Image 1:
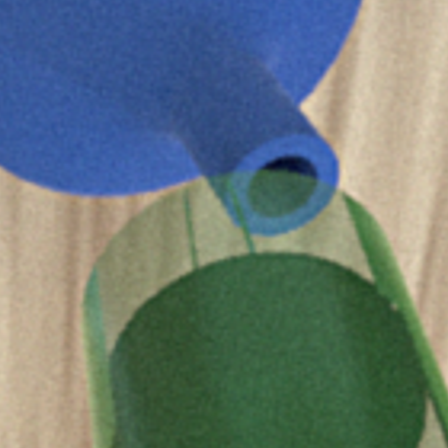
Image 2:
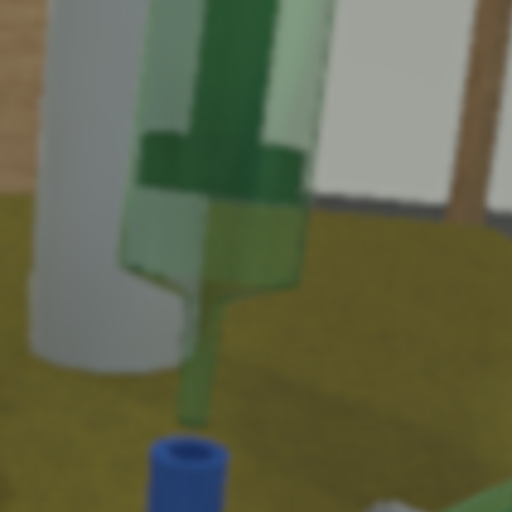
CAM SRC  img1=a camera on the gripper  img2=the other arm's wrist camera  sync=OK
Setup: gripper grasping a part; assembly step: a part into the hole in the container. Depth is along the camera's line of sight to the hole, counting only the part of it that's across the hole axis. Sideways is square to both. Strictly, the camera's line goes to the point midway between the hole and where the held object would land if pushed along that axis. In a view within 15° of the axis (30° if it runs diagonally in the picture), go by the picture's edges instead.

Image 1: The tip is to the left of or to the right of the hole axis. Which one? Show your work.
Tip at (209, 197), hole at (282, 186)
Gap along the axis ≈ 1.0 mm
Pushed straight in, it lands at (205, 191)
Its miss has a component of 66.6 px to the left
Scale that way ≈ 14.04 px/mm
Offset = 66.6 / 14.04 = 4.7 mm
Final answer: left

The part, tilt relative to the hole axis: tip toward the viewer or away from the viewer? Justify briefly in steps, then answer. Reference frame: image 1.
Tip at (209, 197)
30 mm back along its center line: (259, 405)
If it were straight, that would be at (350, 417)
The difference has a component of 51.2 px toward the viewer
At about 11.63 px/mm, that's 51.2 / 11.63 = 4.4 mm
Its tail end leans asin(4.4 / 30) = 8° that way, so its tip points away from the viewer
Final answer: away
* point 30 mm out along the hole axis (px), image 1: (437, 402)
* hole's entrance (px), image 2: (189, 452)
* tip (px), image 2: (191, 423)
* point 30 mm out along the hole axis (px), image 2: (213, 186)
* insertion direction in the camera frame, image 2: [-0.10, 0.90, 0.41]
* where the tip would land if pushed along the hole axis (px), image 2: (190, 432)

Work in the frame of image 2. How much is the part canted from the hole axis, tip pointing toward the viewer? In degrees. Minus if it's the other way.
11

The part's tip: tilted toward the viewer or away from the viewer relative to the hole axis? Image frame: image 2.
toward
